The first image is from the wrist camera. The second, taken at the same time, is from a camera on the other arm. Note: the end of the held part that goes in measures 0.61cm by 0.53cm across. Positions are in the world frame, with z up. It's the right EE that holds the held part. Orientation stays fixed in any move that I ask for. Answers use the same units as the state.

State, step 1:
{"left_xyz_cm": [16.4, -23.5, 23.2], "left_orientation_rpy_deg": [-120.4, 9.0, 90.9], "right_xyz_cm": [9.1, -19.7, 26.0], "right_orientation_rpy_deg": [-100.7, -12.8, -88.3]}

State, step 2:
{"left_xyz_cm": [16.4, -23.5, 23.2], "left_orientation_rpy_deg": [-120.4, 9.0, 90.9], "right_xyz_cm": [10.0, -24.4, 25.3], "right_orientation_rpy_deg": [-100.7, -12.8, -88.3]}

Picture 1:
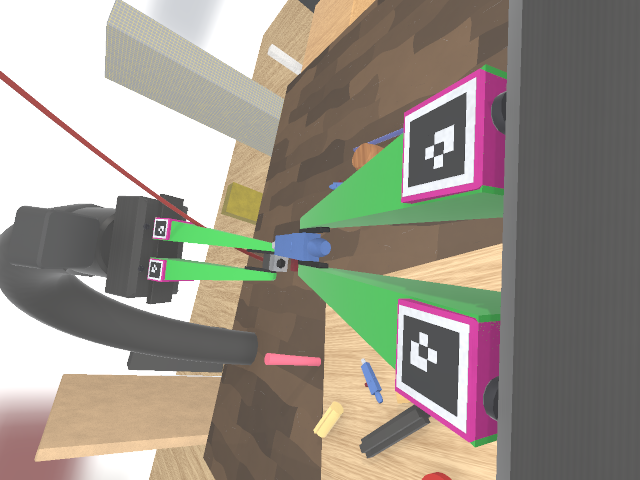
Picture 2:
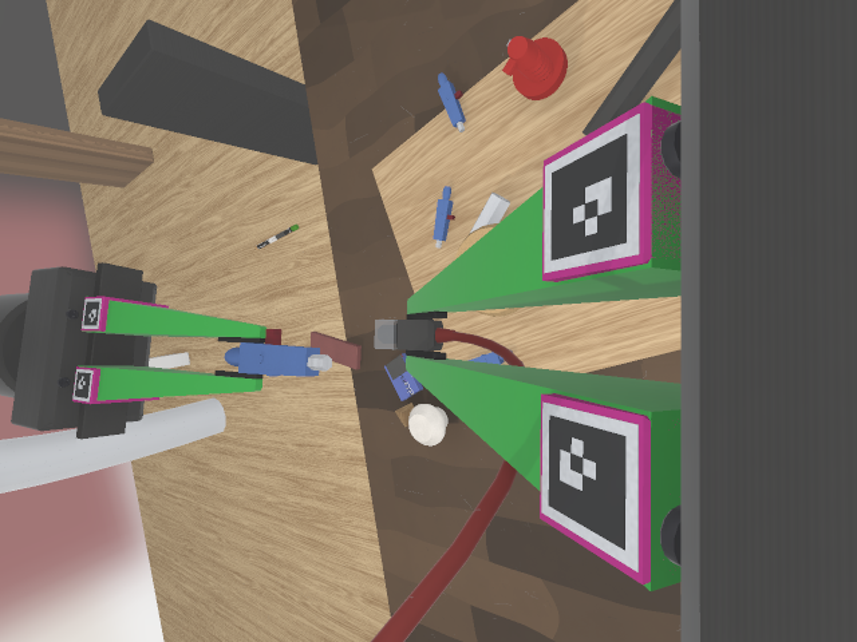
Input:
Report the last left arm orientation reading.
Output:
[-120.4, 9.0, 90.9]

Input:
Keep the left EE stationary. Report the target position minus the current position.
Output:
[0.0, 0.0, 0.0]
